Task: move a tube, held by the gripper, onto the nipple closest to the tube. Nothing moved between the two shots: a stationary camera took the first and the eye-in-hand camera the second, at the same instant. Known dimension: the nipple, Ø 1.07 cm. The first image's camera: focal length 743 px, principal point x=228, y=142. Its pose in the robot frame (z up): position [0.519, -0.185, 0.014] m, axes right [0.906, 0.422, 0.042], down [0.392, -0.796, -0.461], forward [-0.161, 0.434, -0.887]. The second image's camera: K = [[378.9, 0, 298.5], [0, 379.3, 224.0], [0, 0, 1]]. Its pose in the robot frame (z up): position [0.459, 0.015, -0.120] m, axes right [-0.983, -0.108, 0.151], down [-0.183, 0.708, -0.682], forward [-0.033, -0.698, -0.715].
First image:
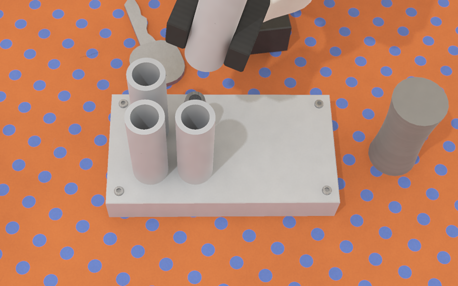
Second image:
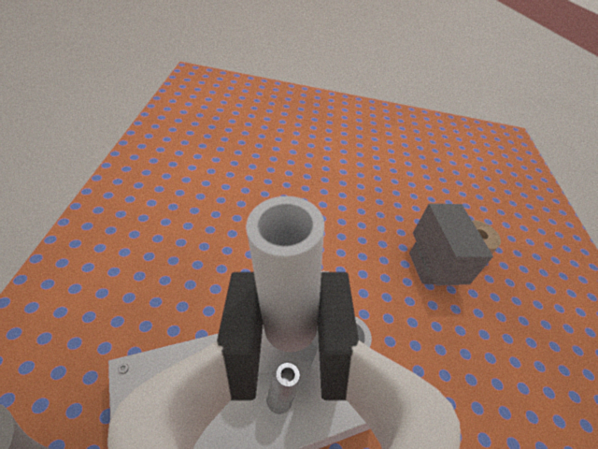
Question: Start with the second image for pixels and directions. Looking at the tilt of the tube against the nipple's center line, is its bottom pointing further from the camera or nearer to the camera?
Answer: further

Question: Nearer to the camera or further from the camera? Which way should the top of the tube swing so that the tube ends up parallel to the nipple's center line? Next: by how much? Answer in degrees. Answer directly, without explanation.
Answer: further, 6°

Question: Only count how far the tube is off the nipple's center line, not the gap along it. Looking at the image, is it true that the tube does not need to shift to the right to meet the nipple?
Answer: No

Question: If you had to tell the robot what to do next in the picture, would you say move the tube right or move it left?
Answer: I'd say move it right.

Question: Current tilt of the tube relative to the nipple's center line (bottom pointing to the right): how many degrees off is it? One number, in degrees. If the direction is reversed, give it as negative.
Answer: +8

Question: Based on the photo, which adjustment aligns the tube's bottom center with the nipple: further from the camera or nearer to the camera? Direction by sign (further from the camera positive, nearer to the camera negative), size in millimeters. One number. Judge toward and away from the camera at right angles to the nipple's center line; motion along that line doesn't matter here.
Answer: +1.1
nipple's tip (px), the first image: x=195, y=99
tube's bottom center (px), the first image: x=204, y=55
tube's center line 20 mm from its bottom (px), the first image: x=215, y=23
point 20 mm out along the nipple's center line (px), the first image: x=195, y=73
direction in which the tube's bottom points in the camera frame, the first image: [-0.21, 0.46, 0.86]
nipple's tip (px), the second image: x=287, y=374
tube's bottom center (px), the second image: x=290, y=326
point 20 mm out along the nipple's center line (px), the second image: x=296, y=349
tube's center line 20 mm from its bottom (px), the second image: x=288, y=291
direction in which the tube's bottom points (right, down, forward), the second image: [0.01, 0.64, 0.76]
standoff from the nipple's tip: 34.8 mm
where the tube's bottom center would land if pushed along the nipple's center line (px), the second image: x=277, y=374
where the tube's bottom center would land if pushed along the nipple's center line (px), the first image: x=203, y=102
